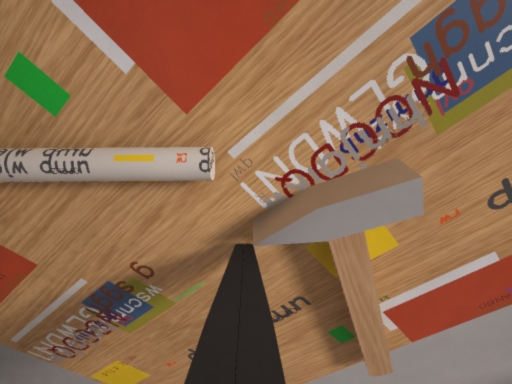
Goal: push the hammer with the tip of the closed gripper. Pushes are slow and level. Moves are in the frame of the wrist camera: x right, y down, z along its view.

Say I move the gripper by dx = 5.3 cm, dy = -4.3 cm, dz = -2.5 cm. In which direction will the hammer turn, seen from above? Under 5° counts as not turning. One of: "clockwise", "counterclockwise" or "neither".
clockwise

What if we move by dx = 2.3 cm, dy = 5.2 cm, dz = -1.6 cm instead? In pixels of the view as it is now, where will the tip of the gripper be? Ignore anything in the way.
(284, 349)

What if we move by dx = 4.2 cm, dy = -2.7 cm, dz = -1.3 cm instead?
(318, 205)
